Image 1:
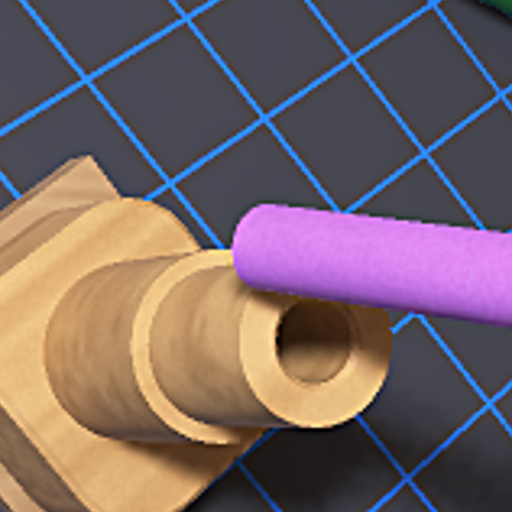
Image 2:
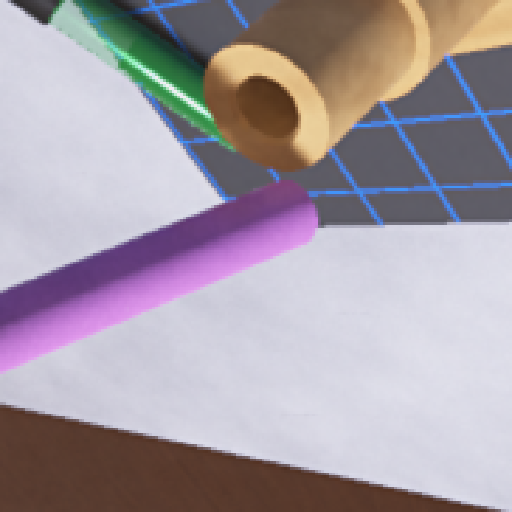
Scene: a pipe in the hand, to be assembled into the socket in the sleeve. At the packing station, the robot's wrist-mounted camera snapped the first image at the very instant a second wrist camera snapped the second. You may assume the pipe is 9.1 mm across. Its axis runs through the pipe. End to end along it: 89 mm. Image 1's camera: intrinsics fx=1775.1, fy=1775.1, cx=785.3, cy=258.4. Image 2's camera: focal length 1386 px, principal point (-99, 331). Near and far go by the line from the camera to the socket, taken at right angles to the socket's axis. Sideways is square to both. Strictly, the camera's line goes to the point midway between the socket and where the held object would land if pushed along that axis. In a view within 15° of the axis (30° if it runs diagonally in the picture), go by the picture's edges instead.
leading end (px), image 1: (265, 247)
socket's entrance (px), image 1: (318, 340)
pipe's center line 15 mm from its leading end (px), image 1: (371, 261)
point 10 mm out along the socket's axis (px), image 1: (367, 338)
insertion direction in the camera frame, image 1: [-0.71, 0.06, 0.70]
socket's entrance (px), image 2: (264, 109)
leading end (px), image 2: (291, 212)
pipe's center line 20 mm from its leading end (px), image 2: (175, 260)
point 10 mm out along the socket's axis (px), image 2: (219, 150)
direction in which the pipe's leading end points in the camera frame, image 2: [0.85, -0.34, 0.40]
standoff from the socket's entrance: 4 mm
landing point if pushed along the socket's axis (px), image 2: (310, 193)
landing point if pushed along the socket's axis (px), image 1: (243, 249)
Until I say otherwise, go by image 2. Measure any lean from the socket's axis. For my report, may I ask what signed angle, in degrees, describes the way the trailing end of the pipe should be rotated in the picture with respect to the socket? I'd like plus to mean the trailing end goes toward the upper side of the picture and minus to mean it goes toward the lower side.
-18°
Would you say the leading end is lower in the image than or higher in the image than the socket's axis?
lower
